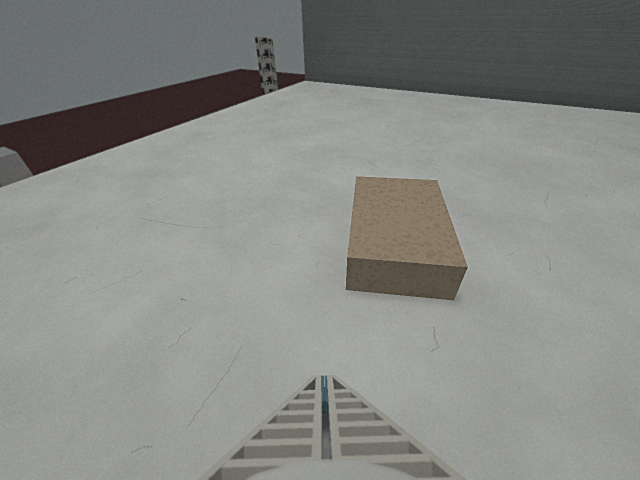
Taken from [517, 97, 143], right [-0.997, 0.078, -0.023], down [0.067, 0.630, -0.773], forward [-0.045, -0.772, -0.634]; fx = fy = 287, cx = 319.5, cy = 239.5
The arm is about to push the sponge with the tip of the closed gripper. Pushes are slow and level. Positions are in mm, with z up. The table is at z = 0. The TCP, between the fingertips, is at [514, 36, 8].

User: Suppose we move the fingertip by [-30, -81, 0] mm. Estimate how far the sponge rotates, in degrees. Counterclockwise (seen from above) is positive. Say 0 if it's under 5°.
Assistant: -8

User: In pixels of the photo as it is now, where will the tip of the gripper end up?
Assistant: [357, 257]

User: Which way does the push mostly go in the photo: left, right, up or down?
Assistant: up

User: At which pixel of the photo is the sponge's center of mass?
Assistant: [396, 228]
